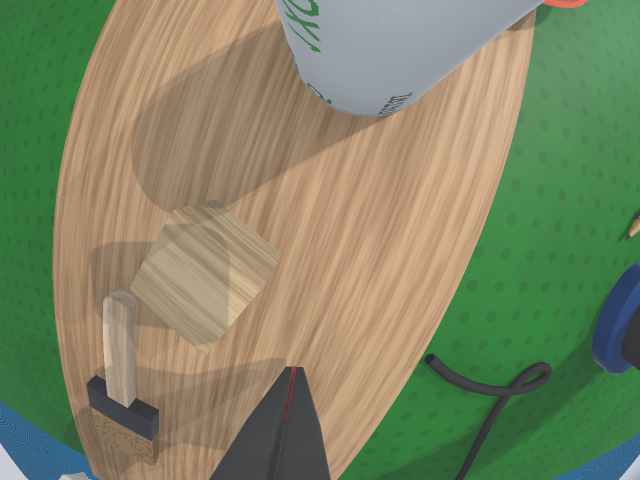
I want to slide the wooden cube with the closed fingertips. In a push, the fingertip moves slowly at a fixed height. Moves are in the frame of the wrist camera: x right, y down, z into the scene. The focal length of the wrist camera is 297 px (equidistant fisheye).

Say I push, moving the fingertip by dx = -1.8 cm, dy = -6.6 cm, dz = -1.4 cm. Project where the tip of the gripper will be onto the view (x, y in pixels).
(247, 232)

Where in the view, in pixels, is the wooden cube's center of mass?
(208, 271)

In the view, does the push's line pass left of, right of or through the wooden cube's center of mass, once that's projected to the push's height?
Right of it

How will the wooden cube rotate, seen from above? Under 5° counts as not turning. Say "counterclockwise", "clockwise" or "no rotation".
counterclockwise

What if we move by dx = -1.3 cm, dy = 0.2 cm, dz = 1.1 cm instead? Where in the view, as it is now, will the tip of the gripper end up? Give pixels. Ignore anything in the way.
(272, 365)

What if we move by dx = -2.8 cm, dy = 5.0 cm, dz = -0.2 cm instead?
(245, 447)

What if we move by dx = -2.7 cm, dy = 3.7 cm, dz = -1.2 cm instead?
(242, 441)
